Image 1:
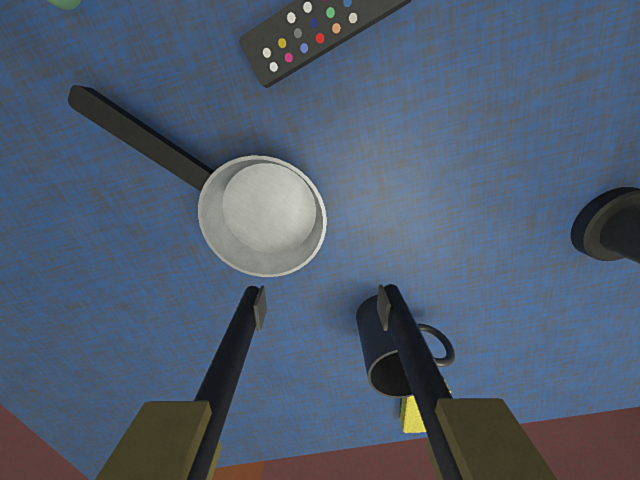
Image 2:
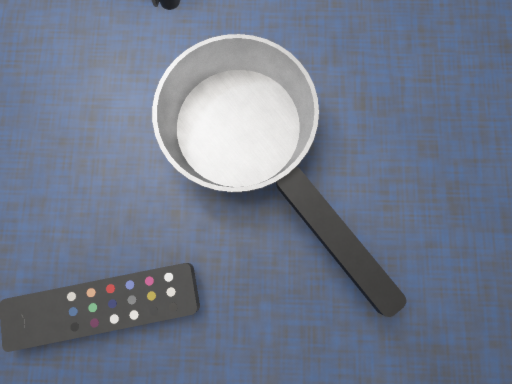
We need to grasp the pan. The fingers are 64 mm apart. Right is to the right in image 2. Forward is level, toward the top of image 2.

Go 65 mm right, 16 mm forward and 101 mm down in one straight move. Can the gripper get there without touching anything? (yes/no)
yes
